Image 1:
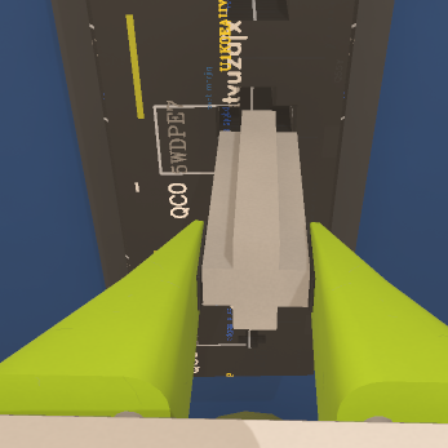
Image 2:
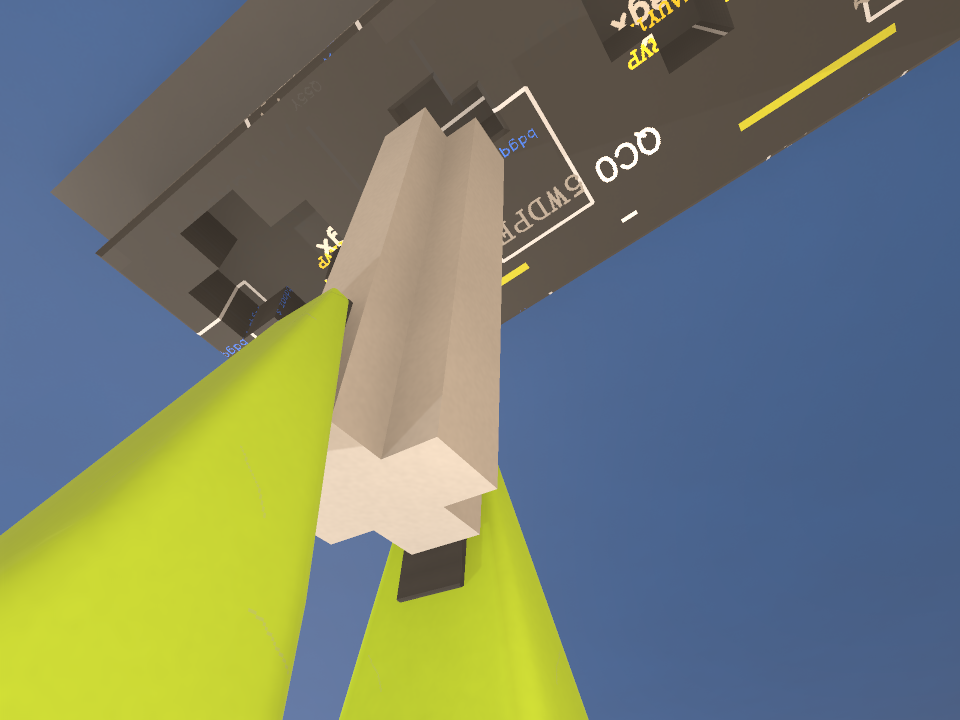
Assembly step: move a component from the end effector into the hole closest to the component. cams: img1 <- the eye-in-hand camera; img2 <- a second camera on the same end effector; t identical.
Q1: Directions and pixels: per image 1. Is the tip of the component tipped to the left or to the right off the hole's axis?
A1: Right
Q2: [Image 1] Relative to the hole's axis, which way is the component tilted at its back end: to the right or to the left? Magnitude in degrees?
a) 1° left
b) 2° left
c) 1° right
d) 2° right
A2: b
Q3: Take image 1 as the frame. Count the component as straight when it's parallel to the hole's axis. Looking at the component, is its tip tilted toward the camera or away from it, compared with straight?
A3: away
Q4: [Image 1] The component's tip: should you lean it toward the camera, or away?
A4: toward
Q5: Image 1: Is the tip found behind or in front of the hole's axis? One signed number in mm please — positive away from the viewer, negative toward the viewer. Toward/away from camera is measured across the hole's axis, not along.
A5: -1.9
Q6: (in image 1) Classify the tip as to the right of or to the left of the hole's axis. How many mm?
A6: 0.2 mm right
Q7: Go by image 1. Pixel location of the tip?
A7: (258, 146)
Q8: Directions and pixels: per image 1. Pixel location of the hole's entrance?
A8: (256, 122)
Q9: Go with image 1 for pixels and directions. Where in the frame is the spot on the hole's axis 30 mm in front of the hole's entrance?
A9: (259, 180)
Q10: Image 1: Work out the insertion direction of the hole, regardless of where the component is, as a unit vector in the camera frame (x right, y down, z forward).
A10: [-0.02, -0.70, 0.71]
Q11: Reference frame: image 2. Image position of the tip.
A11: (441, 170)
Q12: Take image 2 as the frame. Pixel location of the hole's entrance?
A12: (446, 142)
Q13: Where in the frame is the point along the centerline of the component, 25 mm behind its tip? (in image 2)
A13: (428, 240)
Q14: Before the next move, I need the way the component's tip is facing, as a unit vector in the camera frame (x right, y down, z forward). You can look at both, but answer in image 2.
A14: [0.04, -0.69, 0.72]
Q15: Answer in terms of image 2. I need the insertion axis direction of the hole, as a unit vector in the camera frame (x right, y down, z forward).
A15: [-0.08, -0.58, 0.81]
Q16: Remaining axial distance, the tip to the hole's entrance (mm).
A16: 16.3 mm
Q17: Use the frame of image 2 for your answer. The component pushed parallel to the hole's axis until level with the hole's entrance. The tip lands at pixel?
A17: (439, 147)
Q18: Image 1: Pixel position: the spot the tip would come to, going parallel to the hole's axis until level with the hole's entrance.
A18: (256, 116)
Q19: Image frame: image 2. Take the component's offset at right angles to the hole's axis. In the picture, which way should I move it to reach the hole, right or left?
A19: right
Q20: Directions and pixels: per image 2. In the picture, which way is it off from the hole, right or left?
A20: left
